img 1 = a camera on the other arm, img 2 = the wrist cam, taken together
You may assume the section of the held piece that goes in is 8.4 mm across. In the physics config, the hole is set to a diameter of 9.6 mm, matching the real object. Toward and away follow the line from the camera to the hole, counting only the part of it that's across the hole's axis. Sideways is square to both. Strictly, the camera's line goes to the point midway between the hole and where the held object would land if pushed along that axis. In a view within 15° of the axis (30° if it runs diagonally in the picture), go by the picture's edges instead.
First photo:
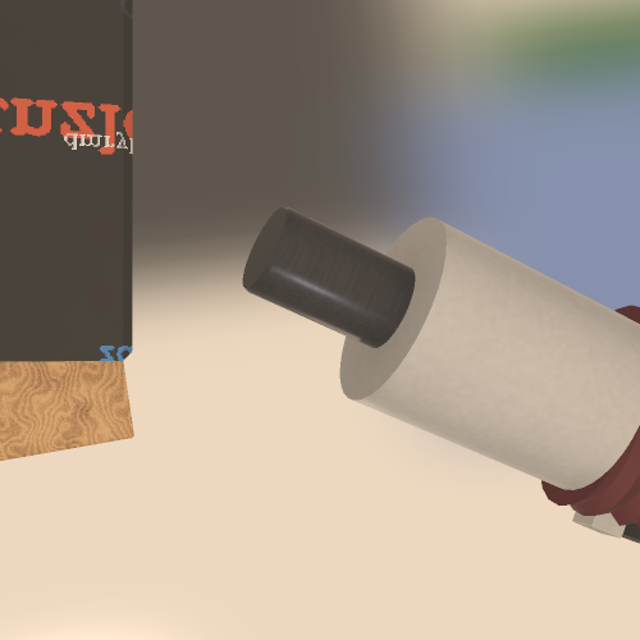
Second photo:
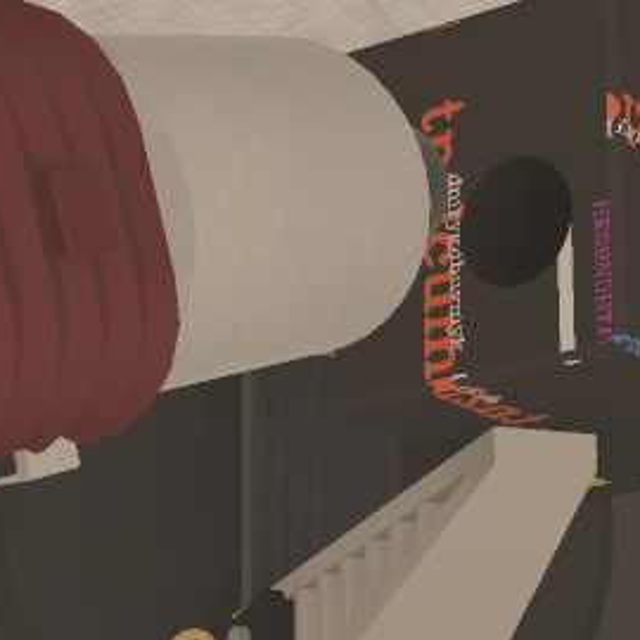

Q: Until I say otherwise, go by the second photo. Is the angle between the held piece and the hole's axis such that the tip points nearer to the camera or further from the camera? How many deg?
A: 19° further

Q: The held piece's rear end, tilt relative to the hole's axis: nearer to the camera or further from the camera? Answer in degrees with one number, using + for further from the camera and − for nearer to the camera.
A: -19

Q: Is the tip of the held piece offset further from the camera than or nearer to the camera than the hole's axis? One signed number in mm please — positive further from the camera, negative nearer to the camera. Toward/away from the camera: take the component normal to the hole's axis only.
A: 0.1

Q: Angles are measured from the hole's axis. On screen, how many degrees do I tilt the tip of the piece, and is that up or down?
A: 15°, down
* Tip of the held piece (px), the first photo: (264, 247)
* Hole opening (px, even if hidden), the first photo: (118, 230)
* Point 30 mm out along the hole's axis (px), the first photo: (450, 240)
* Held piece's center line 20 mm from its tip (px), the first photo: (450, 335)
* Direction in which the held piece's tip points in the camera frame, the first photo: [-0.79, -0.39, -0.47]
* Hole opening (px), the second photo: (515, 221)
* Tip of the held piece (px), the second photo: (393, 185)
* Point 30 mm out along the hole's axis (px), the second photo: (216, 65)
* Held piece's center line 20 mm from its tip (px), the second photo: (227, 204)
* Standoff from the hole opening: 12.2 mm
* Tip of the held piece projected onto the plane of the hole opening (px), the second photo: (503, 241)
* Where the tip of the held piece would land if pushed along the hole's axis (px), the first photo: (119, 243)
